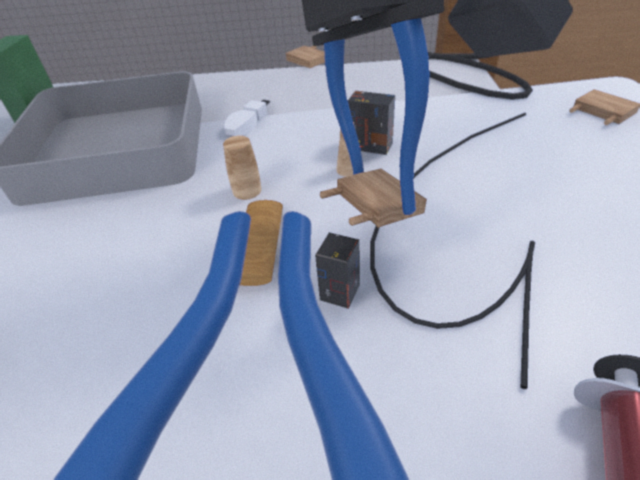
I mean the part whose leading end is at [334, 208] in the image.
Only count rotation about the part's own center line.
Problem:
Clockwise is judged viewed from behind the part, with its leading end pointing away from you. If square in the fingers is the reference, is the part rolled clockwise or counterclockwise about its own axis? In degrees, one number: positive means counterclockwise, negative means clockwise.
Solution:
16
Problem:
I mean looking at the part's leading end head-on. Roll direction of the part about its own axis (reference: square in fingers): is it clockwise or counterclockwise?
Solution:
Clockwise
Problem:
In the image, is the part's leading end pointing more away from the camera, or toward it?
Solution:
Toward
